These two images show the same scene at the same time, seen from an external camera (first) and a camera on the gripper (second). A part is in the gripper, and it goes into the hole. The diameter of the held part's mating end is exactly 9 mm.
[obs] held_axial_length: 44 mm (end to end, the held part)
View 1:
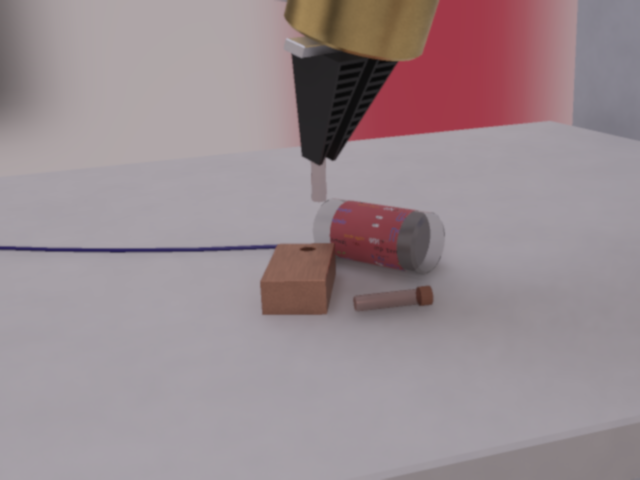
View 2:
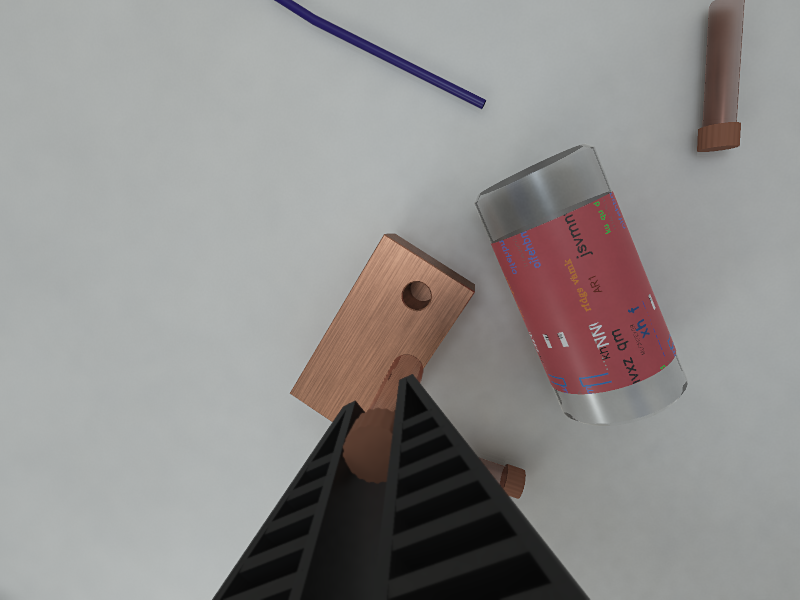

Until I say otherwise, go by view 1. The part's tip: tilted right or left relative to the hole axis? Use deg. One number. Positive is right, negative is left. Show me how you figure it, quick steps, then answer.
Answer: Tip at (319, 200)
20 mm back along its center line: (318, 167)
If it were straight, that would be at (317, 167)
The difference has a component of 0.8 px right
At about 1.7 px/mm, that's 0.8 / 1.7 = 0.5 mm
Its back end leans asin(0.5 / 20) = 1° that way, so its tip points left
So: -1
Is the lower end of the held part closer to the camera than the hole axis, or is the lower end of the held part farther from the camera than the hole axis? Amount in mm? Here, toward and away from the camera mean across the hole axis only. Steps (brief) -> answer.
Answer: Tip at (319, 200), hole at (307, 248)
Gap along the axis ≈ 33.8 mm
Pushed straight in, it lands at (321, 254)
Its miss has a component of 6.2 px closer to the camera
Scale that way ≈ 0.49 px/mm
Offset = 6.2 / 0.49 = 12.7 mm
So: Closer, 12.7 mm
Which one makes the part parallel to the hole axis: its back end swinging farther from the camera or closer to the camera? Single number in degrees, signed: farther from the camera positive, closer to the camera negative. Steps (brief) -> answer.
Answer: If it were straight, the part would be seen about 76° from end-on
It's seen about 75° from end-on
Its back end leans 76 - 75 = 1° closer to the camera, so its tip points farther from the camera
So: +1
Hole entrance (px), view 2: (416, 296)
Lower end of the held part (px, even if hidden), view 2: (407, 368)
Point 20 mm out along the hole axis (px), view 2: (407, 306)
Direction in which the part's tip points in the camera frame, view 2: [0.15, -0.19, 0.97]
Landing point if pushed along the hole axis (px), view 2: (422, 338)
